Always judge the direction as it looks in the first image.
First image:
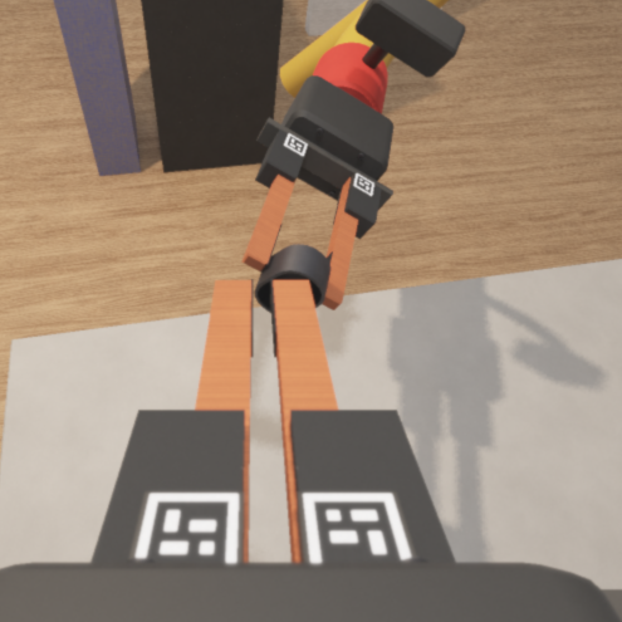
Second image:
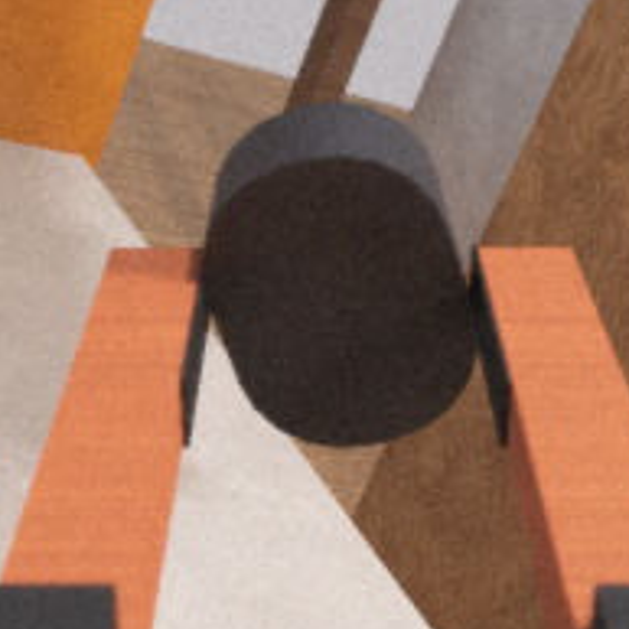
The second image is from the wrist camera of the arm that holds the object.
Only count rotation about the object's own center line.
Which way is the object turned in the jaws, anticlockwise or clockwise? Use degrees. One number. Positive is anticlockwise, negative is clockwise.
-17
